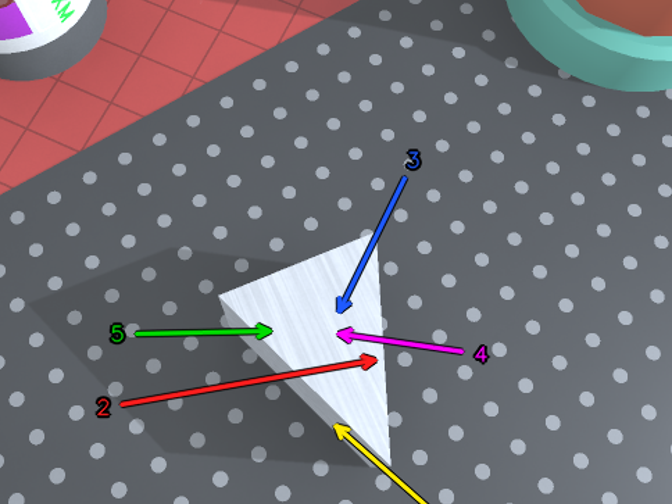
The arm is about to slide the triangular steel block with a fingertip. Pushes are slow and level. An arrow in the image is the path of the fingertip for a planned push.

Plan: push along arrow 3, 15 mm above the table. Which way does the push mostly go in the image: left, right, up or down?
down

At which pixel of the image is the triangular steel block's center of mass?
(323, 341)

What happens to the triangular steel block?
It slides along with almost no turn.
